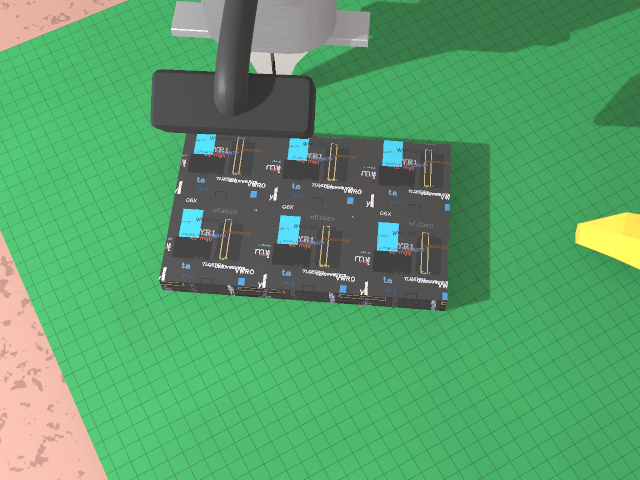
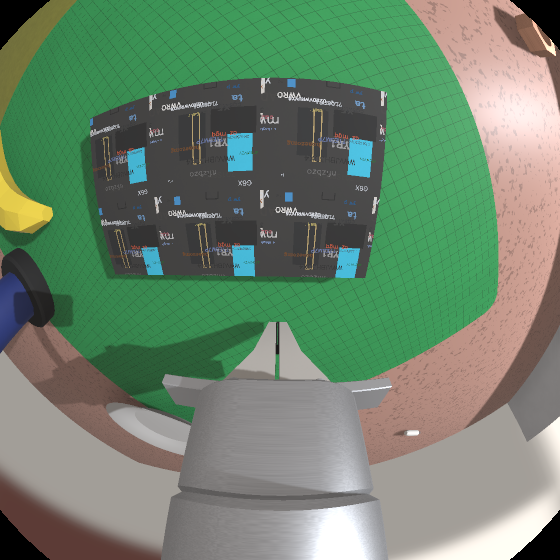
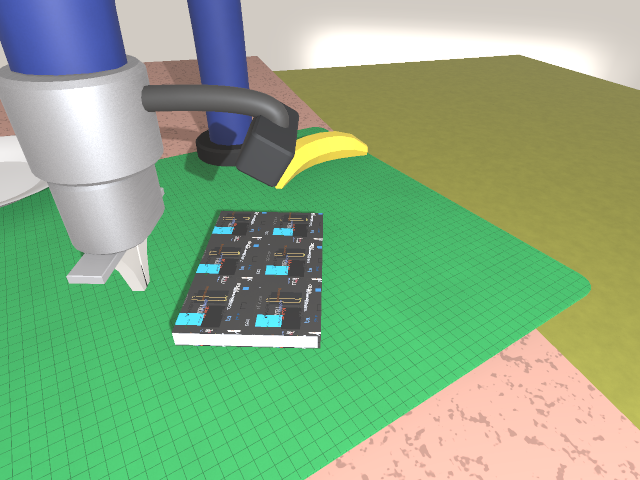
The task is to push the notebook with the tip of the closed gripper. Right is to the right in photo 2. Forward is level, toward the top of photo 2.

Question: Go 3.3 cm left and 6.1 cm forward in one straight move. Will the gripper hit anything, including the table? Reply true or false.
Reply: true
